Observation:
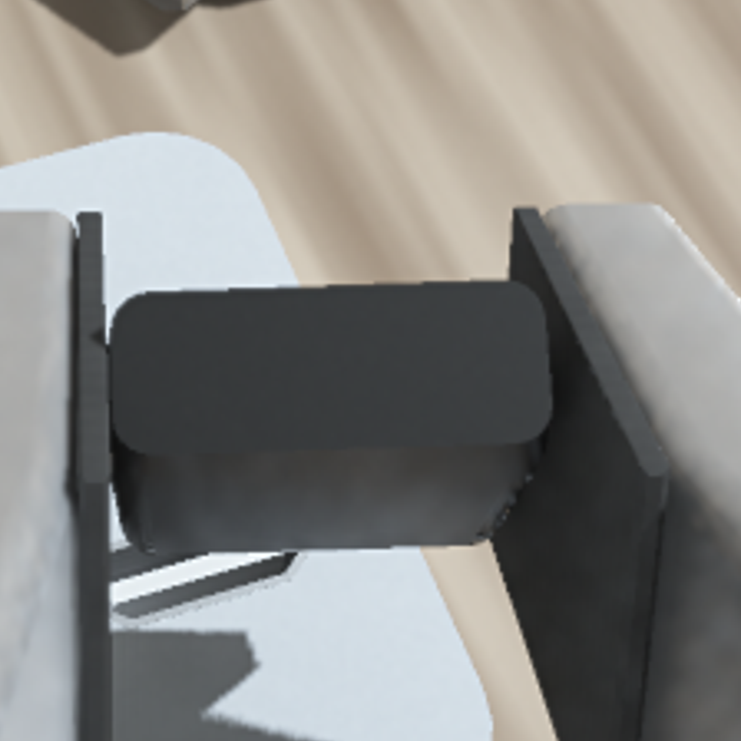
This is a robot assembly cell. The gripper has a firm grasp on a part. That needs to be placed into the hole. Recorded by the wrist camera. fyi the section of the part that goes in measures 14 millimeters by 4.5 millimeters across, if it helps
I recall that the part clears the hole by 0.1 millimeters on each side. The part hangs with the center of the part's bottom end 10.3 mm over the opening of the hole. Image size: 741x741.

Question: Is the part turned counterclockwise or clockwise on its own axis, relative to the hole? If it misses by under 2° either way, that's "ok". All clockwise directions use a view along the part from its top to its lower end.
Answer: clockwise

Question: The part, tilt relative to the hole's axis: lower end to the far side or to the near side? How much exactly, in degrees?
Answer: far side, 17°

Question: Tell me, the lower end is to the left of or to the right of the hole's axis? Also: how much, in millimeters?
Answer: right, 6 mm

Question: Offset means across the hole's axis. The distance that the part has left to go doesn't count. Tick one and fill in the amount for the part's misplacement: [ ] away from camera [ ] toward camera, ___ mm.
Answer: Toward camera, 1 mm

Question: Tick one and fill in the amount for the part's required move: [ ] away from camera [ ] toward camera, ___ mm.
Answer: Away from camera, 1 mm

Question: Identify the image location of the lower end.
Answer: [302, 513]

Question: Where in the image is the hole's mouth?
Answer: [196, 563]

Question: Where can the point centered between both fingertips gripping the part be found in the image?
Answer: [301, 378]

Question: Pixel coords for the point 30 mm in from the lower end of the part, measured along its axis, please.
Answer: [326, 379]

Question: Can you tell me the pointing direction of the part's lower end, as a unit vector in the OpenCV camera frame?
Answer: [0.05, 0.28, 0.96]

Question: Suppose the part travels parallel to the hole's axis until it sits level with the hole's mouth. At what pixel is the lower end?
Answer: [289, 592]
